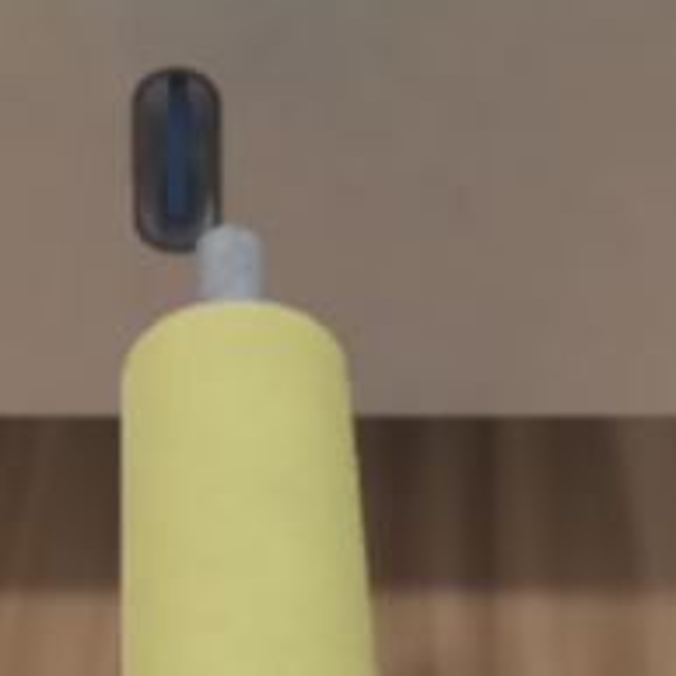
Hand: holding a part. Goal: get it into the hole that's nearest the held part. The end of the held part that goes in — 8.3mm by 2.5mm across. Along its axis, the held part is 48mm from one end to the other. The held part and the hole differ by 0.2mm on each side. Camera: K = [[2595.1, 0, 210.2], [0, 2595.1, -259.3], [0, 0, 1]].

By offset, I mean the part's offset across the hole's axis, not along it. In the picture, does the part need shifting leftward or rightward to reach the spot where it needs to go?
It needs shifting leftward.
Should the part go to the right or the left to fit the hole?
It should go to the left.
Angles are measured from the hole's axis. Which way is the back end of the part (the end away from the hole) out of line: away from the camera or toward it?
Away from the camera
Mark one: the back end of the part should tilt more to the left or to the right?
left
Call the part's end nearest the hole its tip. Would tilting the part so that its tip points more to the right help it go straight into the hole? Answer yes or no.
yes
